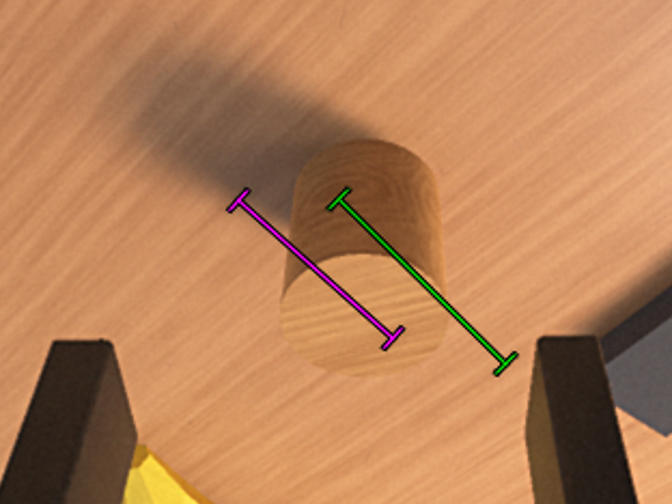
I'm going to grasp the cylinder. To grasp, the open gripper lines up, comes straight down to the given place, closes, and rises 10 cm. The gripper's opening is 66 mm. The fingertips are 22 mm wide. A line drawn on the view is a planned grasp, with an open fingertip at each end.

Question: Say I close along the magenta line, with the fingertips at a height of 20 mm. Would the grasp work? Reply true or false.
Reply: true
